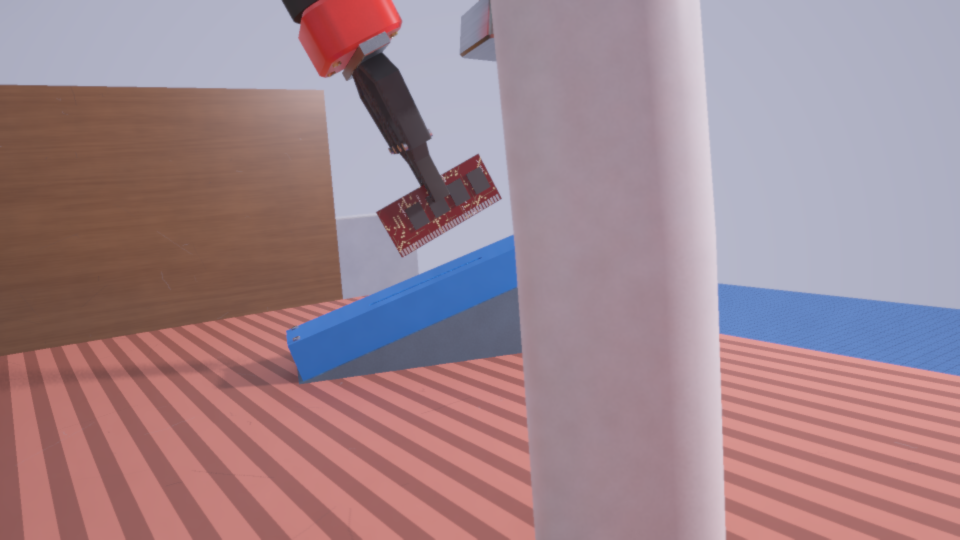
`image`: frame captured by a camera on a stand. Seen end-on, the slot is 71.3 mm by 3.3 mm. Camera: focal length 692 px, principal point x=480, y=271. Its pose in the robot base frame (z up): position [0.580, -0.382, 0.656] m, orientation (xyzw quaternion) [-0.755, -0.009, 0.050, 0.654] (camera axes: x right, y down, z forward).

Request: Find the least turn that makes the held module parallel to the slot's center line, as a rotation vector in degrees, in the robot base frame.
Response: [-3, 8, 0]
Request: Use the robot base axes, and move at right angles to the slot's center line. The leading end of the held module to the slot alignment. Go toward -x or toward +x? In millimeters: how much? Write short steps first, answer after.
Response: Move to the right ≈ -25.4 mm, along [0.94, 0.17, 0.29]
Move further from the camera ≈ -5.6 mm, along [-0.19, 0.98, 0.05]
x: -25.4 × 0.94 + -5.6 × -0.19 = -22.8 mm
Answer: -x, 22.8 mm
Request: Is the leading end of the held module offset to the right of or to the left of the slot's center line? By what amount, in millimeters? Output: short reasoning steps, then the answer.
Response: Leading end at x=452, y=227, slot at x=426, y=280
Gap along the axis ≈ 22.9 mm
Pushed straight in, it lands at x=466, y=263
Its miss has a component of 43.0 px to the right
Scale that way ≈ 1.69 px/mm
Offset = 43.0 / 1.69 = 25.4 mm
Answer: right, 25.4 mm
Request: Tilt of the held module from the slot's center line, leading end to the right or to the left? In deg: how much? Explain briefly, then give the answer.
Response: Leading end at x=452, y=227
10 mm back along its center line: x=444, y=213
If it were straight, that would be at x=446, y=212
The difference has a component of 2.4 px to the left
At about 1.7 px/mm, that's 2.4 / 1.7 = 1.4 mm
Its back end leans asin(1.4 / 10) = 8° that way, so its leading end points to the right
Answer: right, 8 degrees
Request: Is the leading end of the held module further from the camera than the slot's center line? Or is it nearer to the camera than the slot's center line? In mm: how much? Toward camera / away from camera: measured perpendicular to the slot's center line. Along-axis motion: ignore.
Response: Hard to tell from this view: somewhere between 5.0 mm nearer and 8.0 mm further. I'd look again from closer, or from another side.
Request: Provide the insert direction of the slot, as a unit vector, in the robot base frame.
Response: [0.27, 0.11, -0.96]
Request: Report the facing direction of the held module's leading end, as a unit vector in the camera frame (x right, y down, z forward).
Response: [0.46, 0.85, 0.25]
